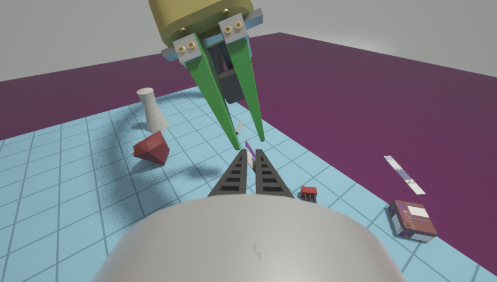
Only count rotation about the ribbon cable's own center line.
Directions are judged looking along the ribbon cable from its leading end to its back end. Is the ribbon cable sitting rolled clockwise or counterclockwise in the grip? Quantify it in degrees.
30.3° clockwise

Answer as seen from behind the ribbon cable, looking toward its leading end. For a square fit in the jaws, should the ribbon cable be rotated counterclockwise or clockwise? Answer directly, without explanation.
Clockwise

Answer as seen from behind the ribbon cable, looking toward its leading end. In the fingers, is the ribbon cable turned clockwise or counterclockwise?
Counterclockwise
